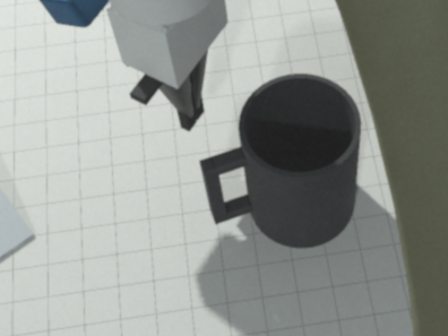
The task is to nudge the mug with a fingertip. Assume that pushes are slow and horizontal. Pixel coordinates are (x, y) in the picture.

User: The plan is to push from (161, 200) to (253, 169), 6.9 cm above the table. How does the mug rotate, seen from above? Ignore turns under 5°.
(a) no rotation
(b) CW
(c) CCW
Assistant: a
